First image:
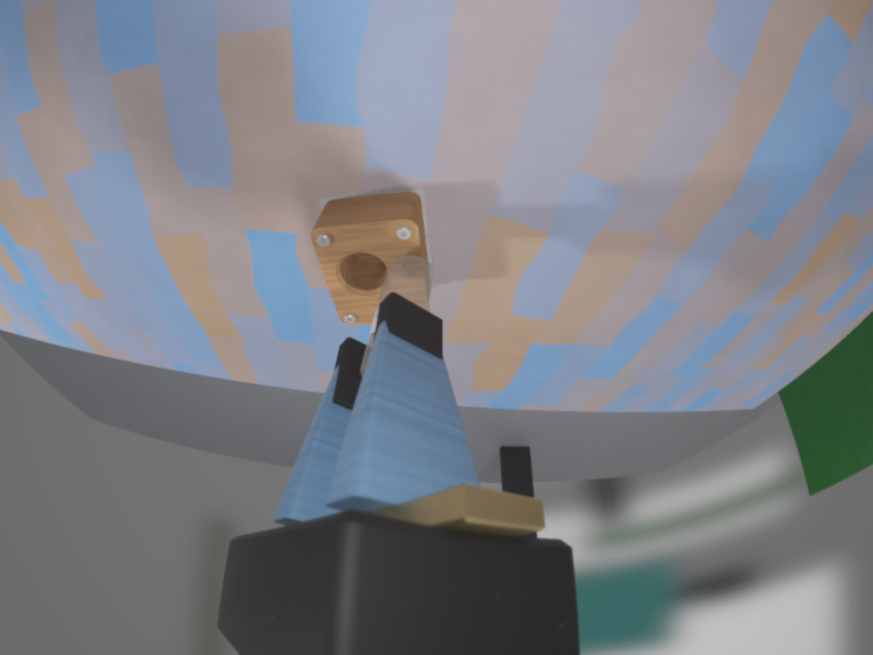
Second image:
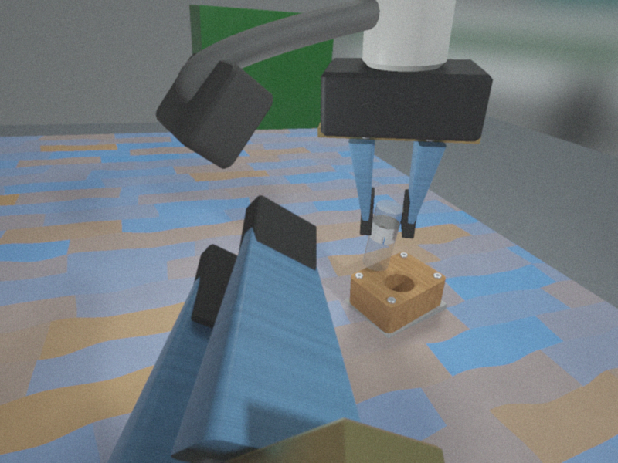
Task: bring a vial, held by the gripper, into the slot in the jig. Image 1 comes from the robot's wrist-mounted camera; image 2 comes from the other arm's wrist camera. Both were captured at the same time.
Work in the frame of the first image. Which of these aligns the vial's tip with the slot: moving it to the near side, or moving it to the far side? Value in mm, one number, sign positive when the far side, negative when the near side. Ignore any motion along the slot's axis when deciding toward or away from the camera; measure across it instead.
10.0
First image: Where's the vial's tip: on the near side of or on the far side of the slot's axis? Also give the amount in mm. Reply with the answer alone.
near side, 10.0 mm
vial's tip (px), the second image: (375,264)
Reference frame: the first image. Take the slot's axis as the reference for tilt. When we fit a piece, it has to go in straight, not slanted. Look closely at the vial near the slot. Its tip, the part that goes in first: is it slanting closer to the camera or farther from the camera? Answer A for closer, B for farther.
A
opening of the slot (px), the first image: (363,275)
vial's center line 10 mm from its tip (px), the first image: (407,288)
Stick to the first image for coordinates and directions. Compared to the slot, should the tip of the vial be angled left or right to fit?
Left.
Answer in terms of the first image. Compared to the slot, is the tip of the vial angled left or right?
Right.
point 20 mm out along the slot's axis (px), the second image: (402,257)
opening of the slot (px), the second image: (399,281)
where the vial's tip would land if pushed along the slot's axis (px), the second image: (374,268)
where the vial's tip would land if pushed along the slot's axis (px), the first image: (412,264)
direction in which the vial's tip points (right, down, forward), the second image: [-0.12, 0.83, 0.54]
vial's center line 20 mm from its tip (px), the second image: (381,241)
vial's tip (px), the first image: (411,270)
